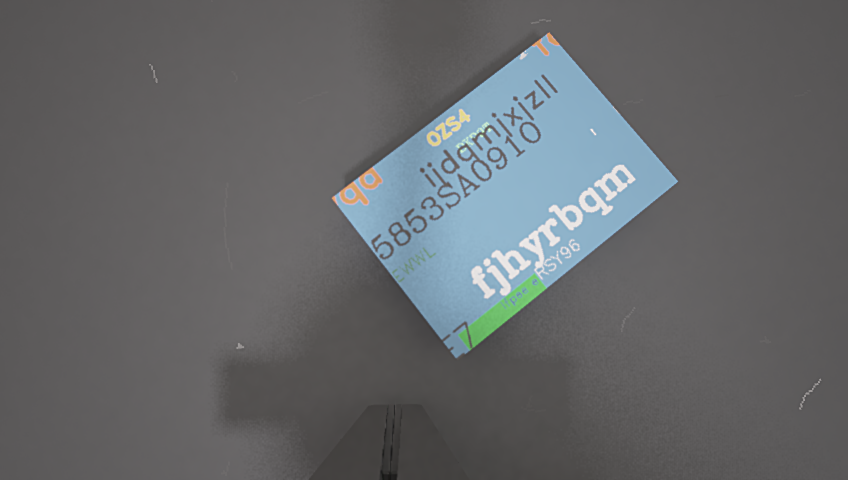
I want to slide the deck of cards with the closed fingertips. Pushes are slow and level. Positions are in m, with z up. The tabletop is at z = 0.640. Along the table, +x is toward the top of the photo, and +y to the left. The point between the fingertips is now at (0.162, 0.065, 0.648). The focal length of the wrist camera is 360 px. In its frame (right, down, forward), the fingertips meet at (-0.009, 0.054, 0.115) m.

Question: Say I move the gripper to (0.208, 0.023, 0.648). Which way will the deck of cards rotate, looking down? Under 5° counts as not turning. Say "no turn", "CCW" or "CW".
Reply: CCW
